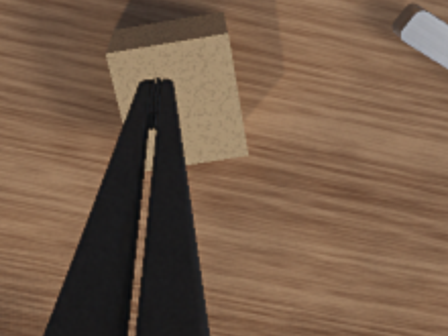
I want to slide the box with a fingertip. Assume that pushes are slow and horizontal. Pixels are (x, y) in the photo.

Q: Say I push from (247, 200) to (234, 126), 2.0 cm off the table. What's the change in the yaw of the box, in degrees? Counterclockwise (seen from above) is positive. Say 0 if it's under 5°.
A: 12
